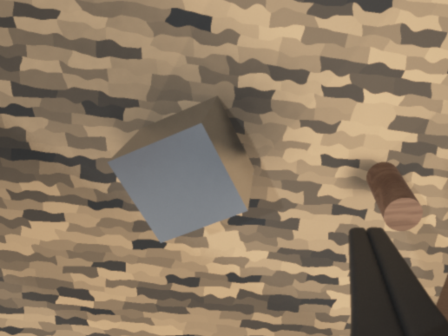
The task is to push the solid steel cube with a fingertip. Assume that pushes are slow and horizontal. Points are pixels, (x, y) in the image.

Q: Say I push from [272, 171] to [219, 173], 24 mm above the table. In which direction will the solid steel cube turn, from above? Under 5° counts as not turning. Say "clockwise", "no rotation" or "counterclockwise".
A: clockwise

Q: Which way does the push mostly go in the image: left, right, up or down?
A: left
